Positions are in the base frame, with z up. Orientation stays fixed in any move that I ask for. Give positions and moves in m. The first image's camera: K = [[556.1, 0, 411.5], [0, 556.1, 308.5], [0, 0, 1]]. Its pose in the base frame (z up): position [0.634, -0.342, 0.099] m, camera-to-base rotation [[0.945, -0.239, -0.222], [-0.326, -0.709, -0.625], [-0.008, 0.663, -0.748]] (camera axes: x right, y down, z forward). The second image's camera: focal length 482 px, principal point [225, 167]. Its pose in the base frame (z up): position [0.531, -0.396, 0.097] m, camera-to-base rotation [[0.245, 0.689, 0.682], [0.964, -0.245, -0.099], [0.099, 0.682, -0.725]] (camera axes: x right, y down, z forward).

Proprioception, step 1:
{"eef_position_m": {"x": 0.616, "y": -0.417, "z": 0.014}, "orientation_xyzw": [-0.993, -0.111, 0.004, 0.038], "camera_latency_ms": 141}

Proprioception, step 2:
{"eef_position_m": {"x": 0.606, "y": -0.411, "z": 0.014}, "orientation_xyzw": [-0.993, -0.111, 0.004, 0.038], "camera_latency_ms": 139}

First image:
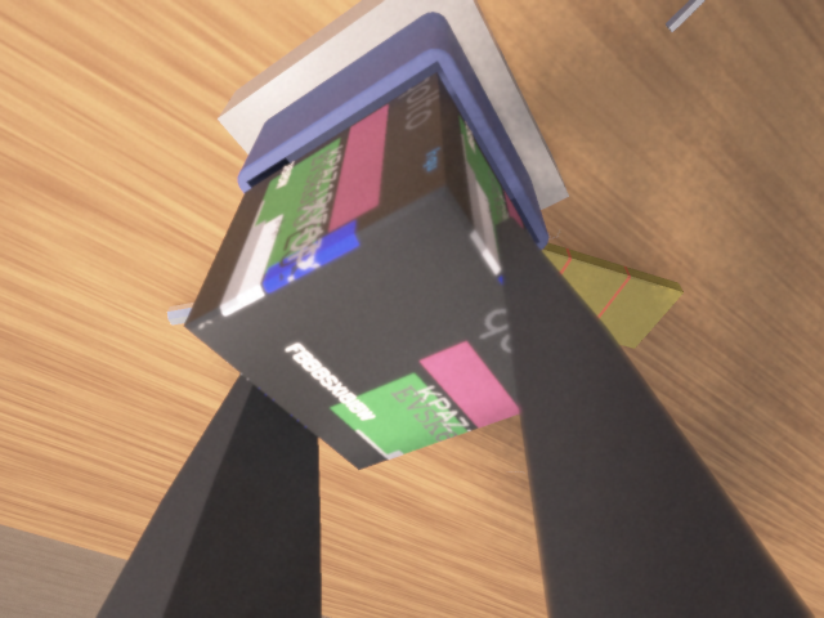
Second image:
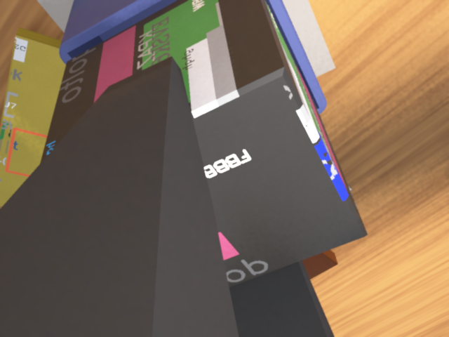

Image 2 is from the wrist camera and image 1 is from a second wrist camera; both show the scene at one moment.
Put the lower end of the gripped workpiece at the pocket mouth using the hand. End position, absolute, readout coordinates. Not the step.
{"x": 0.606, "y": -0.411, "z": 0.011}
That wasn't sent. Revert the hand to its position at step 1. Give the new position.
{"x": 0.616, "y": -0.417, "z": 0.014}
